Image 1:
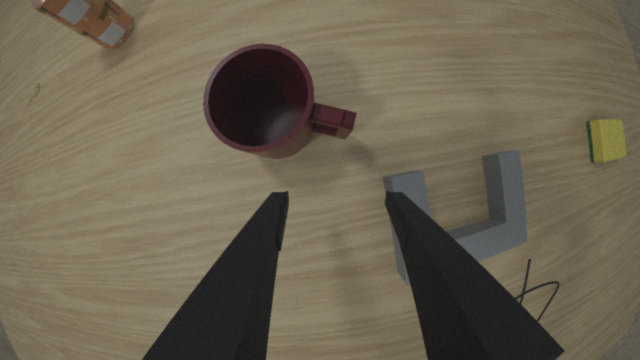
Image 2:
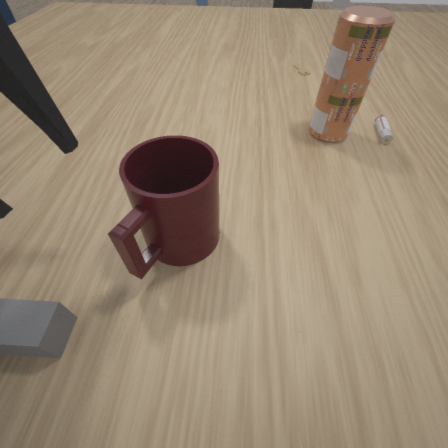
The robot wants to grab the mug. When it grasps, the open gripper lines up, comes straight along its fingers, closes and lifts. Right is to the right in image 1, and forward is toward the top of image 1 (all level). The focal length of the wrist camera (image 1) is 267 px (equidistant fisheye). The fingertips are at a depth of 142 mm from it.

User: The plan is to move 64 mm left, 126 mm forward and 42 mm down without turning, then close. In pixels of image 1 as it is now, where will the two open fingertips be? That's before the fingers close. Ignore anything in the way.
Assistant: (218, 32) and (282, 26)

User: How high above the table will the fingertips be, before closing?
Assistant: 55 mm

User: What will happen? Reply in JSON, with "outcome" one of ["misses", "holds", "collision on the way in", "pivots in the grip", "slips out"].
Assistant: {"outcome": "misses"}

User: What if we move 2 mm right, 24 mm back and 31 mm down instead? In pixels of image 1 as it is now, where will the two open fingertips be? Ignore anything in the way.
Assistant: (297, 229) and (375, 229)

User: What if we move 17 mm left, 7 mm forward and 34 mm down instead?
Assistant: (269, 181) and (347, 181)

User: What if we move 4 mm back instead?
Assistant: (289, 205) and (385, 205)

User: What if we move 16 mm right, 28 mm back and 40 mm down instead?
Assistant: (318, 231) and (391, 230)

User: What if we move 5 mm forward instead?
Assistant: (288, 187) and (385, 187)

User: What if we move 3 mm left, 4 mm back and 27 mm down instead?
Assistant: (289, 199) and (370, 199)

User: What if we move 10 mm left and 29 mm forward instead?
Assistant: (271, 143) and (367, 143)

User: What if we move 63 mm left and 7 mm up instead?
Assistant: (177, 197) and (266, 199)
